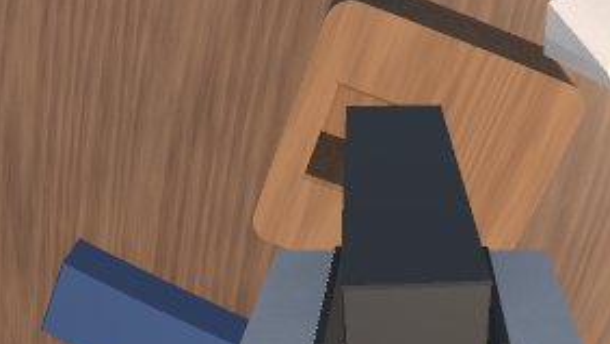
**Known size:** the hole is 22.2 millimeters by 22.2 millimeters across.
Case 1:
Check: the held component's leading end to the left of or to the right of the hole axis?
Right

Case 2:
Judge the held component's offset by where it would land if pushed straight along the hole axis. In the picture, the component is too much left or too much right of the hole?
Too much right

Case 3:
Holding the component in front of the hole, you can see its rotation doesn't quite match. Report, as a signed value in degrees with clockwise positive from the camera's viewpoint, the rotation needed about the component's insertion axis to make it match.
+22 degrees

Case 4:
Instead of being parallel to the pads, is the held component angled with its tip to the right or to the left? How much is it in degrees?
4° left

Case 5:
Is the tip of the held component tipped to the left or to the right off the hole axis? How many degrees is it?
2° left

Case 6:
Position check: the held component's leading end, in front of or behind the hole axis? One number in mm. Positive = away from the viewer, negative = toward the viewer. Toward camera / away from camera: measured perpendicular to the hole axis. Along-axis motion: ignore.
-3

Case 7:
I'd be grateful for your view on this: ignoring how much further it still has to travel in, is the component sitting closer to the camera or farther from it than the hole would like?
closer
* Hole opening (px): (367, 149)
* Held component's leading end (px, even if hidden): (393, 147)
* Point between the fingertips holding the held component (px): (411, 283)
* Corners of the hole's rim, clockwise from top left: (337, 86), (433, 122), (396, 207), (304, 175)
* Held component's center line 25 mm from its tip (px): (399, 202)
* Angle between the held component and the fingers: 8°
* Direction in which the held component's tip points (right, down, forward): [-0.07, -0.38, 0.92]
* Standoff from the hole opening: 6 mm
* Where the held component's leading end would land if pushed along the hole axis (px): (393, 137)
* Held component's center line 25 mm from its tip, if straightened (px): (394, 200)
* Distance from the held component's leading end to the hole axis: 6 mm
